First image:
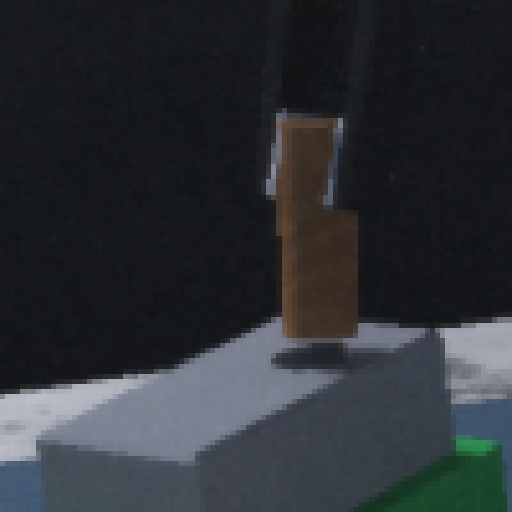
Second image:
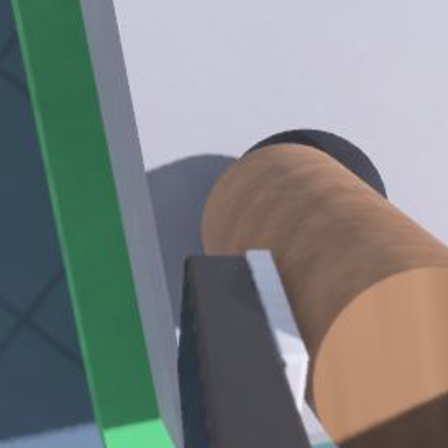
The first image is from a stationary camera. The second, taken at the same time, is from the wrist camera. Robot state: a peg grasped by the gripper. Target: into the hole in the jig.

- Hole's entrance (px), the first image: x=313, y=356
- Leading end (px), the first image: x=321, y=335
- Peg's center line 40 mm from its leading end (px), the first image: x=317, y=156
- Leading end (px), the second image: x=281, y=223
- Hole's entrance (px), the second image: x=301, y=216
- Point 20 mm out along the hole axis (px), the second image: x=342, y=231
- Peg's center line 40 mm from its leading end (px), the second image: x=394, y=343
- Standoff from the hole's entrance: 0.54 cm
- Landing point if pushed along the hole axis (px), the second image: x=272, y=219
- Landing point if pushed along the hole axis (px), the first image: x=323, y=358

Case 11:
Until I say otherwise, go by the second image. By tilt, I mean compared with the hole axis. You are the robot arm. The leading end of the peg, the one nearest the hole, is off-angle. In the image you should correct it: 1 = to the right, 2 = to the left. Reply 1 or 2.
1

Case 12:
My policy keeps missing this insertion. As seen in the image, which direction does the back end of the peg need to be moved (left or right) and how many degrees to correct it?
Left, 3.3 degrees

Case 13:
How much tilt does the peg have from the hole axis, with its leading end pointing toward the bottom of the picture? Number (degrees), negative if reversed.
-10.0

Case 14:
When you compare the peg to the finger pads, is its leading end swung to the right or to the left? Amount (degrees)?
Left, 3.3°
